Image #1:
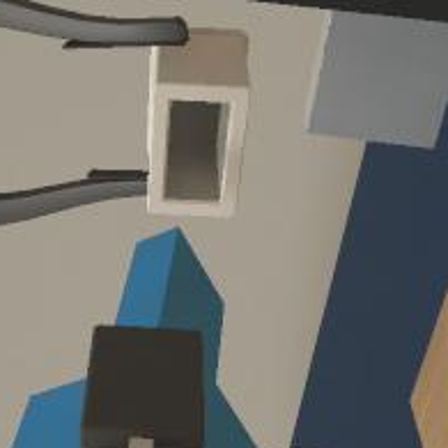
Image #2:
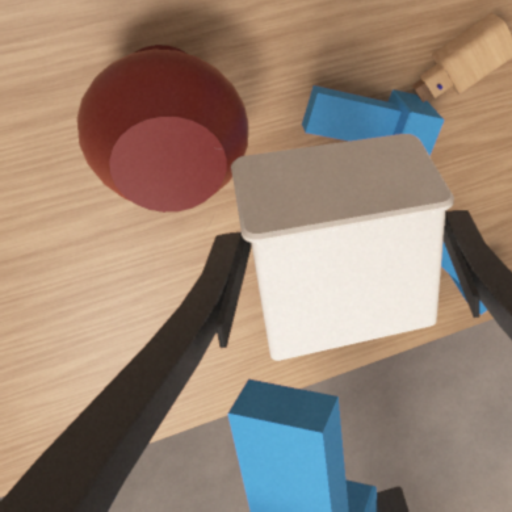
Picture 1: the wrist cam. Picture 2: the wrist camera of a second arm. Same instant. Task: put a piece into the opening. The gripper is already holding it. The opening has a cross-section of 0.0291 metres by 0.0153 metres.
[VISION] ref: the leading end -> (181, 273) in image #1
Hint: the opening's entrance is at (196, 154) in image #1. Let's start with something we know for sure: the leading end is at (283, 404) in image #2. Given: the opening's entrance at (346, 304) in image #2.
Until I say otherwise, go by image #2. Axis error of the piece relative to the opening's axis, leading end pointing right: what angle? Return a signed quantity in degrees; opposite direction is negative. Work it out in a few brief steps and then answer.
Leading end at (283, 404)
30 mm back along its center line: (295, 476)
If it were straight, that would be at (293, 466)
The difference has a component of 1.0 px right
At about 3.61 px/mm, that's 1.0 / 3.61 = 0.3 mm
Its tail end leans asin(0.3 / 30) = 1° that way, so its leading end points left
=> -1
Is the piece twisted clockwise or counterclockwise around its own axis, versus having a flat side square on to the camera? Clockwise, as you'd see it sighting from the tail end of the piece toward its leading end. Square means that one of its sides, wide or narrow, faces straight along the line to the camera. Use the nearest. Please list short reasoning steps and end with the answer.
Across its leading end, its midline runs from (238, 395) to (330, 414)
Square to the camera, that would run from (232, 416) to (332, 393)
So it's rolled about 31° counterclockwise
=> counterclockwise
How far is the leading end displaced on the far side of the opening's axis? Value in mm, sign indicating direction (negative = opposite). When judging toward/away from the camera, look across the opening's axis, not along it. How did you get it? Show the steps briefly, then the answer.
Image #2: leading end at (283, 404), opening at (346, 304)
Image #1: leading end at (181, 273), opening at (196, 154)
Let g be the gap along the axis, d the offset away from image #2's camera, and s the offset to the right in image #2
s ≈ -17.6 mm
In image #2 it looks 24.4 mm out along the axis: 0.68 g - 0.73 d - 0.06 s = 24.4
In image #1 it looks -4.4 mm across the axis (right is positive): 1.0 d = -4.4
Solving: g = 29.6 mm, d = -4.4 mm
=> -4.4
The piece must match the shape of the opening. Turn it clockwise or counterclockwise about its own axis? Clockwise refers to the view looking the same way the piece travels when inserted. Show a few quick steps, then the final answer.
Across its leading end, its midline runs from (238, 395) to (330, 414)
Matched to the opening, that would run from (232, 417) to (332, 392)
So it's rolled about 31° counterclockwise
=> clockwise
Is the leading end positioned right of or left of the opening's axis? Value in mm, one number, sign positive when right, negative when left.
-17.6
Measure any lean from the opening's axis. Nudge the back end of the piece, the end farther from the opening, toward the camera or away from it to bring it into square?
Away from it
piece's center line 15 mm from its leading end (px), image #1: (174, 310)
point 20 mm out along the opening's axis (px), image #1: (197, 192)
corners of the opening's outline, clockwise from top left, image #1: (171, 101), (231, 104), (219, 203), (164, 200)
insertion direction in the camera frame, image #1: [0.07, -0.62, 0.78]
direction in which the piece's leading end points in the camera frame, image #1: [0.17, -0.61, 0.77]
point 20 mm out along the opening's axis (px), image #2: (348, 357)
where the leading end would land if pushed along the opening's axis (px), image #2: (271, 328)
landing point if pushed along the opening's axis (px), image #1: (181, 211)
